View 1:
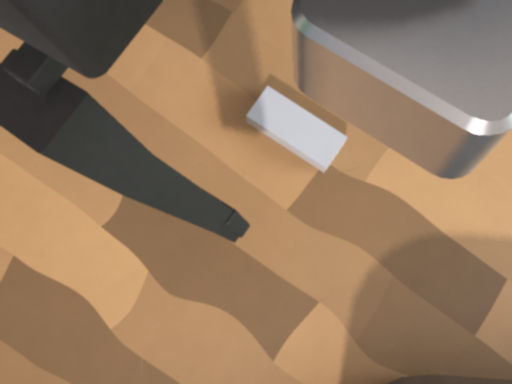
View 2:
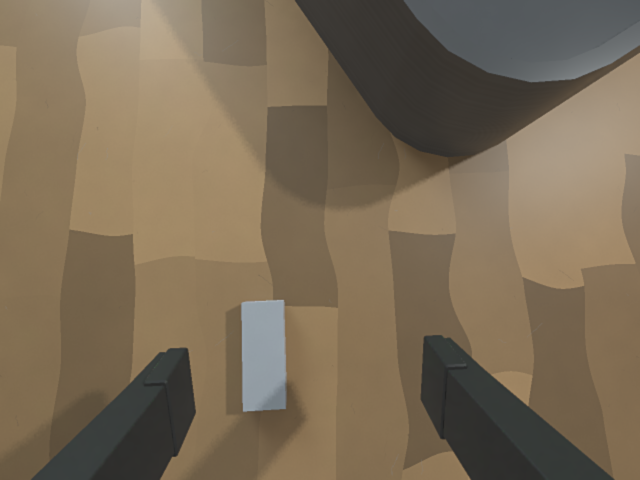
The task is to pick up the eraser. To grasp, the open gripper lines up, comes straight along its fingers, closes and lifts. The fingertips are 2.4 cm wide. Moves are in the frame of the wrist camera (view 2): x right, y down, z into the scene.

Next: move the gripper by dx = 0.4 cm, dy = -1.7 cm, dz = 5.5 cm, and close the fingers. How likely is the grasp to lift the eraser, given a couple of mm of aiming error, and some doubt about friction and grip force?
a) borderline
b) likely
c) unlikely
a

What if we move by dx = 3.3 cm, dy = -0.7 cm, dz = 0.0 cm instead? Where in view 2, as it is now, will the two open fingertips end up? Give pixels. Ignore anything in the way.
(286, 360) and (512, 348)

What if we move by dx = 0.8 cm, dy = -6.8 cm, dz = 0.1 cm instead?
(215, 187) and (441, 181)
